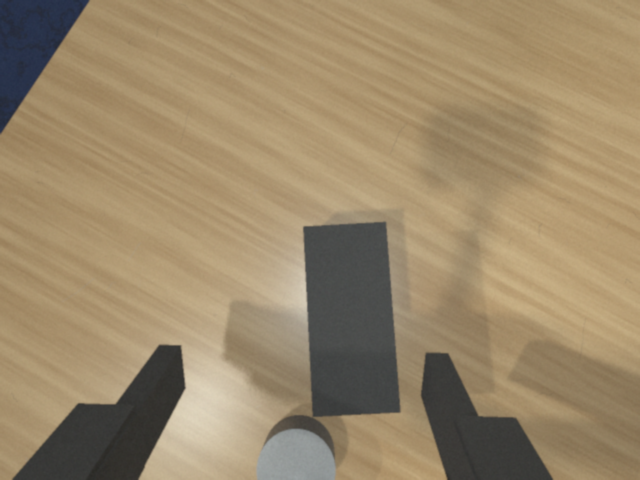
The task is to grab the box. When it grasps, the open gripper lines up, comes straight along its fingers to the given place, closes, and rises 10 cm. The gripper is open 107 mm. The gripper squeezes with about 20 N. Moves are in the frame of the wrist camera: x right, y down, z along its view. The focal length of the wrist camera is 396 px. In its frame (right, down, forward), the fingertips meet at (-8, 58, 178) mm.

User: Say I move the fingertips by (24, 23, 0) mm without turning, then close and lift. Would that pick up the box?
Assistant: No

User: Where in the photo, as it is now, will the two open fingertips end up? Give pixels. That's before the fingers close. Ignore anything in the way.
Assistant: (237, 415) and (476, 423)

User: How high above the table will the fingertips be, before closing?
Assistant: 47 mm

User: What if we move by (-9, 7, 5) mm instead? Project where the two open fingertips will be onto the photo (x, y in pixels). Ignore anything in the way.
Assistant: (169, 376) and (400, 384)

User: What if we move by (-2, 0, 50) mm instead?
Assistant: (211, 338) and (396, 343)

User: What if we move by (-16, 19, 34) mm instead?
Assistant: (176, 381) and (376, 387)

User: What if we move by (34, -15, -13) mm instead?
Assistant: (254, 340) and (511, 348)

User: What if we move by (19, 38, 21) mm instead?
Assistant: (237, 426) and (450, 434)

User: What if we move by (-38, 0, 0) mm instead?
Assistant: (101, 365) and (338, 372)

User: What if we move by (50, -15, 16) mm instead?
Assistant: (298, 324) and (517, 330)

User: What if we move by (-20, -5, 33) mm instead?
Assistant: (168, 336) and (368, 342)
